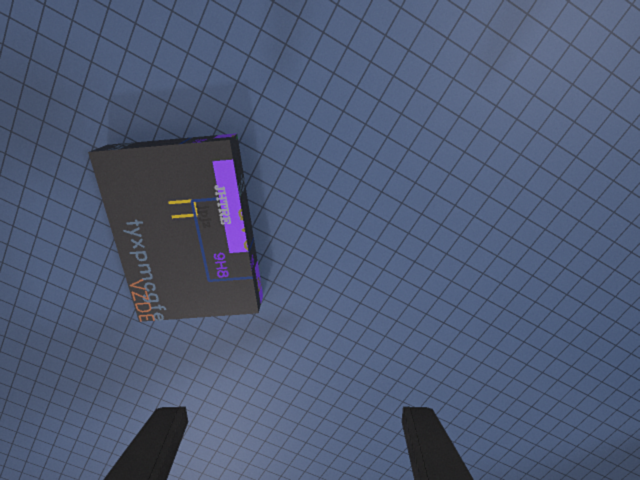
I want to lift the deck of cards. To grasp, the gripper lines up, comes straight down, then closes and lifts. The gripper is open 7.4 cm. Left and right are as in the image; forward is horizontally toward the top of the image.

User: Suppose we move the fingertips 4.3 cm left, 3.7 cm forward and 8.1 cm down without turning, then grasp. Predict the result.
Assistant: A finger hits the deck of cards on the way in.

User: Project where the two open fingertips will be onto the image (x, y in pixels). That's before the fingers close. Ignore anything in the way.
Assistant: [139, 227] and [291, 226]
